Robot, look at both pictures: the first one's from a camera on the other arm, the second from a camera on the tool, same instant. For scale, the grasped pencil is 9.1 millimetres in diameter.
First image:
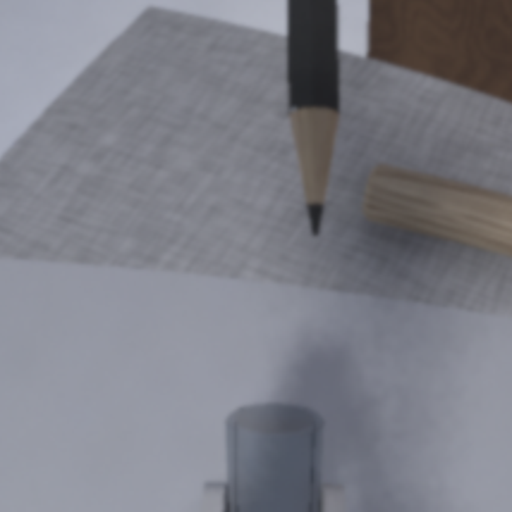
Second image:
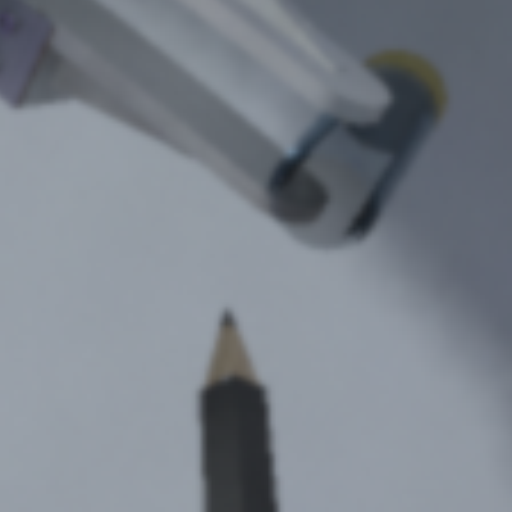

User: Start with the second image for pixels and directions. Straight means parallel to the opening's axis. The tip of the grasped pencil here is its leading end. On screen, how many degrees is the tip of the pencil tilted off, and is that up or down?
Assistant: 8°, up
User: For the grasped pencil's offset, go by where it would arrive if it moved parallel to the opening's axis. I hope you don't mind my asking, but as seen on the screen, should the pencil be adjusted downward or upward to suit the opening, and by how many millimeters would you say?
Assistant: Upward, 4.1 mm
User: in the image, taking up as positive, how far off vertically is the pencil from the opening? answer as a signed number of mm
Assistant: -4.1 mm
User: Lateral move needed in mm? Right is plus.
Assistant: 4.5 mm
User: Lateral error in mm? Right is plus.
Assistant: -4.5 mm
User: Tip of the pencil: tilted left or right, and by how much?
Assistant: Left by 19°
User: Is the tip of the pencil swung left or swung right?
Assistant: It's swung left.
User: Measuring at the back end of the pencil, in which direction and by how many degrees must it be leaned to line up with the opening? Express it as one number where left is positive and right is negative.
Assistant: +19°
